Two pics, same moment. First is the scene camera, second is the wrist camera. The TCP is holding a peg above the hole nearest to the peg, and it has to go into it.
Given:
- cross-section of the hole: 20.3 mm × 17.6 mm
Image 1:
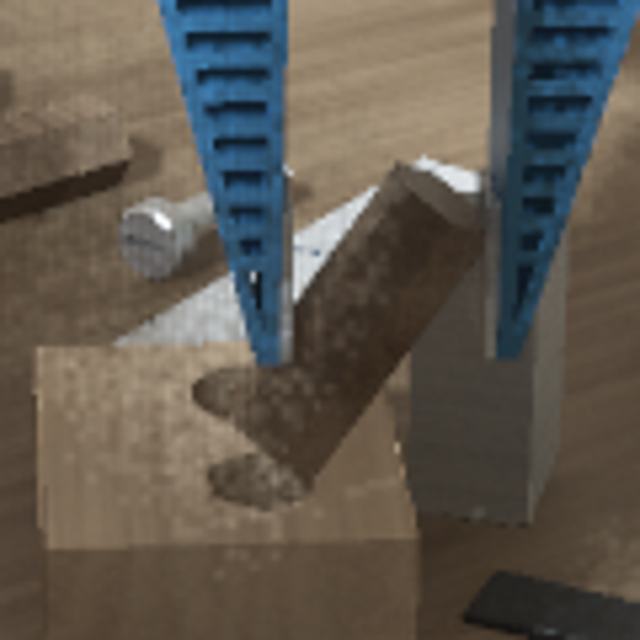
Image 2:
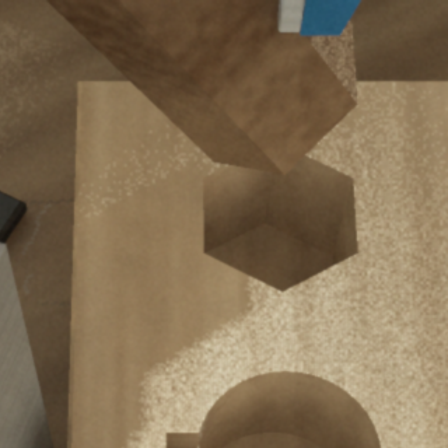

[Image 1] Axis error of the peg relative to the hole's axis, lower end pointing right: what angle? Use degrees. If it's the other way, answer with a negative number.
-33
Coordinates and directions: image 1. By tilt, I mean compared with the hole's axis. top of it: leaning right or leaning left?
right
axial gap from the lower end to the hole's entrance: 12.1 mm
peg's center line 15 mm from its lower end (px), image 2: (207, 9)
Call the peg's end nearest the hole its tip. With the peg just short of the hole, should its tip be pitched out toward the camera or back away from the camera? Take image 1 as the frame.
Back away from the camera
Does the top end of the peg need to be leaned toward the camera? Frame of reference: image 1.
Yes
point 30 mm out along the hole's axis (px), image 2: (313, 16)
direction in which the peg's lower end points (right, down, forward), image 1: [-0.57, 0.79, 0.23]
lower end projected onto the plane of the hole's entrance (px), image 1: (270, 500)
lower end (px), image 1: (271, 435)
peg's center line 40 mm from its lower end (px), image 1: (413, 242)
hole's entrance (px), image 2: (279, 215)
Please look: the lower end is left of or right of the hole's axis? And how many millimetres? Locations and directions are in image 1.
right, 1.4 mm
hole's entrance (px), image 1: (262, 480)
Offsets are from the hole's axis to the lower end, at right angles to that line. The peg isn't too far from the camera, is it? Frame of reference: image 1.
No, it isn't.
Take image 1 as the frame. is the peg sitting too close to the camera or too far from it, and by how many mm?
too close to the camera, 6.6 mm
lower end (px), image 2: (281, 94)
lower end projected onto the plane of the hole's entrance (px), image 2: (270, 166)
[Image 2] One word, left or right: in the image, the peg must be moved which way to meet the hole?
right
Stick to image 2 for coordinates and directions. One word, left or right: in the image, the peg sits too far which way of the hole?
left
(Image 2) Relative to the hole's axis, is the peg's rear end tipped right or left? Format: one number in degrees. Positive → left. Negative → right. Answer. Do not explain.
33
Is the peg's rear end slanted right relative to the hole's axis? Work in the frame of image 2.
no
